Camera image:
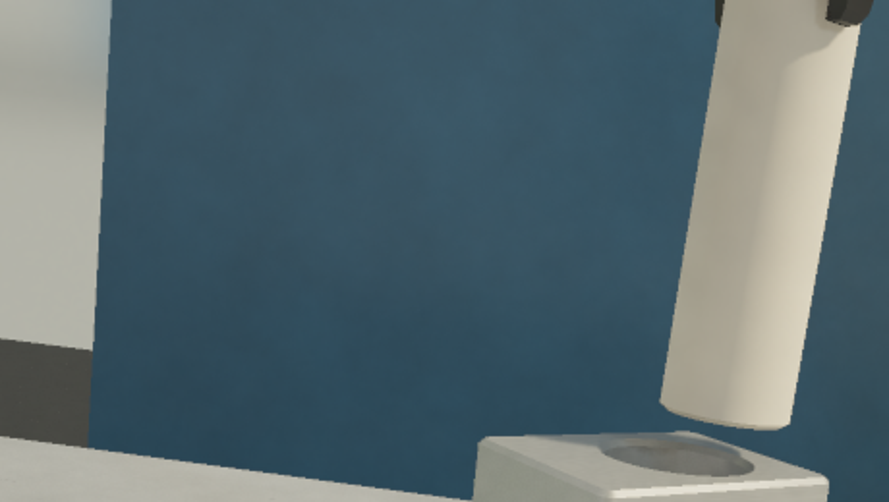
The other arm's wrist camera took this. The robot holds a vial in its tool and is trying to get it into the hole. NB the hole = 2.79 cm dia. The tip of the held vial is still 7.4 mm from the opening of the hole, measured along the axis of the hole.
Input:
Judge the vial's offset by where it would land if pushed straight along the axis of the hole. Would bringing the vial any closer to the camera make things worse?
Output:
No
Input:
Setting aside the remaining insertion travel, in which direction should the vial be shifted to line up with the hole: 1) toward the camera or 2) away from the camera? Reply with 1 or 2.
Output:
1
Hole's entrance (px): [675, 456]
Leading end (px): [723, 416]
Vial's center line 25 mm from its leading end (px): [744, 292]
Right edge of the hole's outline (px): [748, 466]
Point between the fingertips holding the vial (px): [785, 28]
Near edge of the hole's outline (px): [672, 471]
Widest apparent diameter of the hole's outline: 145 px
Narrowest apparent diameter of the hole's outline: 29 px
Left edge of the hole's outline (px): [604, 446]
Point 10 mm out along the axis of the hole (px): [682, 405]
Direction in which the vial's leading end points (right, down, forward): [-0.15, 0.98, 0.14]
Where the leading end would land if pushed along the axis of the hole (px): [718, 452]
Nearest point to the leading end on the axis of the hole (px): [680, 419]
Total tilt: 1.9 deg
